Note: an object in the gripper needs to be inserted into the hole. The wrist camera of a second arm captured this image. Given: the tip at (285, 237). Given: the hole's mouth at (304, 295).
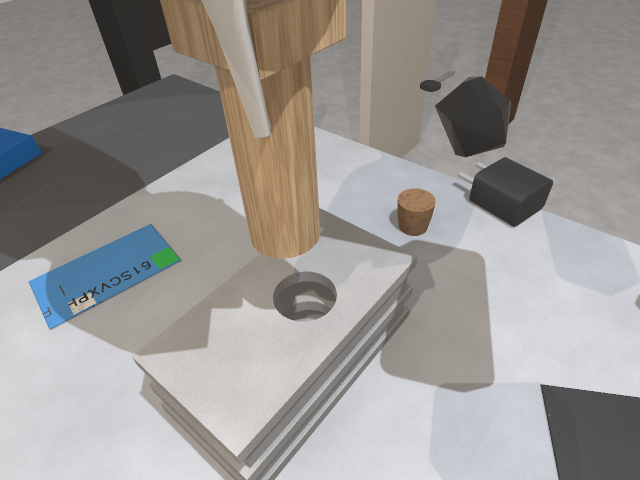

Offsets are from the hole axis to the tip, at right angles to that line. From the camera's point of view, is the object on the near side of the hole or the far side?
The near side.
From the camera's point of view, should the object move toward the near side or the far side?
Toward the far side.
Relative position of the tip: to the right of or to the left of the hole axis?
left
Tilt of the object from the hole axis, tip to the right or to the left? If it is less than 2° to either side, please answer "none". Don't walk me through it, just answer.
none
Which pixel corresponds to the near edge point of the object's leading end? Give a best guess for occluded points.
(287, 258)
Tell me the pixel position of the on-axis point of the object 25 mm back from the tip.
(278, 182)
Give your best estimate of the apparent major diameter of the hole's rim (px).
64
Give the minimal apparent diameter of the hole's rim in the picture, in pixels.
49
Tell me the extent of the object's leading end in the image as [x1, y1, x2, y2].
[256, 218, 315, 258]
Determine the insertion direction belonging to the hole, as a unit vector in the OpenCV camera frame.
[0.04, 0.73, 0.69]
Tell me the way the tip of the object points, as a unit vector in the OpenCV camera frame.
[0.04, 0.73, 0.69]
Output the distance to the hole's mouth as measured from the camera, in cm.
19.5 cm
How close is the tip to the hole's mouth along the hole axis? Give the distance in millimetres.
38.2 mm
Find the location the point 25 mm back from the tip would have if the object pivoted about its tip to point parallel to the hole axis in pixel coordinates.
(278, 182)
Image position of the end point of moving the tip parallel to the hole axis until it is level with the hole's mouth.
(294, 302)
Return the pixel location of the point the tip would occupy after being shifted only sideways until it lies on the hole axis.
(298, 230)
